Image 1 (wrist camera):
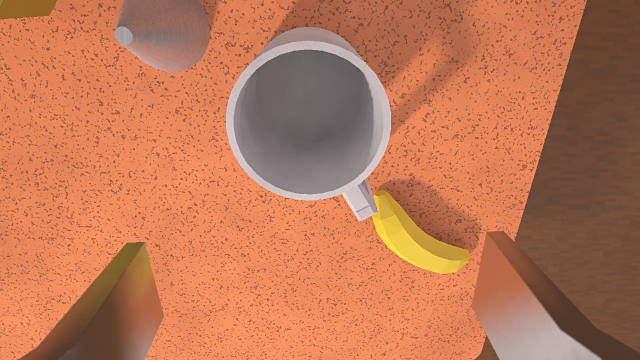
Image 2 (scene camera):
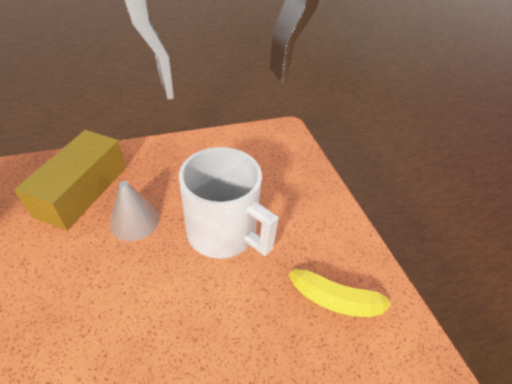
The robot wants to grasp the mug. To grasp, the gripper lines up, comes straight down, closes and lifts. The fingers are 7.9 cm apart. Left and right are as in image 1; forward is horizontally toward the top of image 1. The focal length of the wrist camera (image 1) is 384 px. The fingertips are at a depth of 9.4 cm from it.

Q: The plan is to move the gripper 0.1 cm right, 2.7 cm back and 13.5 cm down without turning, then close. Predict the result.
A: It's held firmly, and lifts cleanly.

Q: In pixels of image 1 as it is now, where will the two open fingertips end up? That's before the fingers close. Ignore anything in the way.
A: [248, 165] and [382, 161]

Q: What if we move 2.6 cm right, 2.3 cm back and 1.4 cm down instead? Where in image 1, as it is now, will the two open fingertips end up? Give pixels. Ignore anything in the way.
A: [272, 308] and [531, 299]

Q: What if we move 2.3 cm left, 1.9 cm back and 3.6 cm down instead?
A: [135, 257] and [362, 250]

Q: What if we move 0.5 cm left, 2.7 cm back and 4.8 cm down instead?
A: [199, 254] and [404, 247]

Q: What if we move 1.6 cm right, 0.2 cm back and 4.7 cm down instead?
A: [248, 196] and [468, 189]

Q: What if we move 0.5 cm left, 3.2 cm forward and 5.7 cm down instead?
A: [183, 96] and [414, 90]

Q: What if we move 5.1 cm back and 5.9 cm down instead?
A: [225, 283] and [404, 277]
